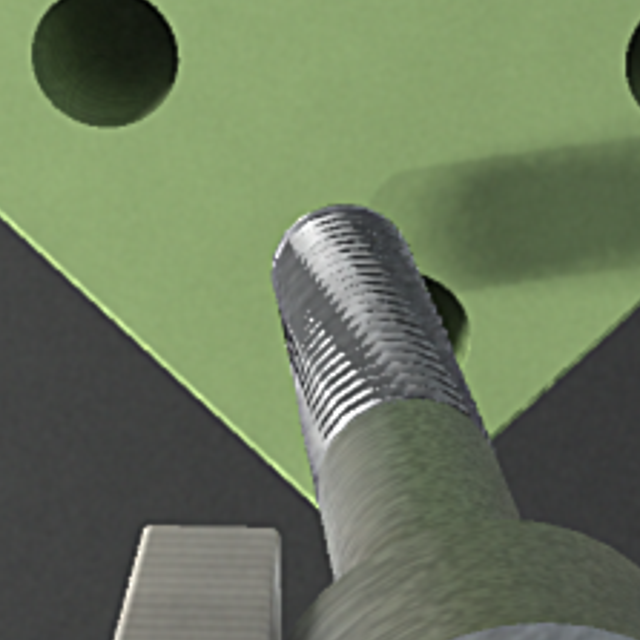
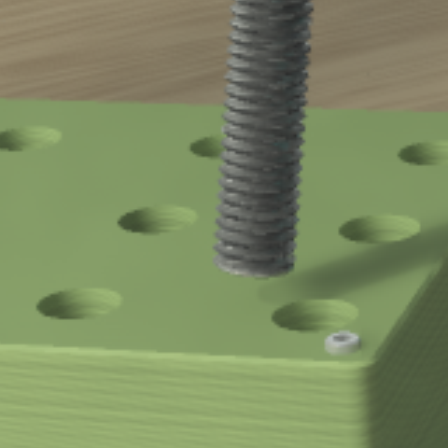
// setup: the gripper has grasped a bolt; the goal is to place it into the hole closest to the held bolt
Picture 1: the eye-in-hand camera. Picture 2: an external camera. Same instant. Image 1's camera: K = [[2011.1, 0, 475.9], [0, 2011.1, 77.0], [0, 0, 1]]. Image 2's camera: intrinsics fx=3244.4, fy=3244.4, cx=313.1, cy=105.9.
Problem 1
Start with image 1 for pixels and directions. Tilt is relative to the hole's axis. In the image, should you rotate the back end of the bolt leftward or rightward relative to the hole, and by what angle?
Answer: Leftward, 8°

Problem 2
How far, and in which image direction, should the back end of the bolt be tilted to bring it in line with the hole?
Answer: 8° to the left

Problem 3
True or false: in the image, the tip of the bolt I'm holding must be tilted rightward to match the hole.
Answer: True

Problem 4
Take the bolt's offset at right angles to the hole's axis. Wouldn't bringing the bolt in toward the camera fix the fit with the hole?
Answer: No

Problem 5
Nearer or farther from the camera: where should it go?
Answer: farther

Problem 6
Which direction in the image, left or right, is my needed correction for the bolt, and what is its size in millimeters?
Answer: Right, 5.5 mm

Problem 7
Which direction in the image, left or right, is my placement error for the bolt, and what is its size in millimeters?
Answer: Left, 5.5 mm
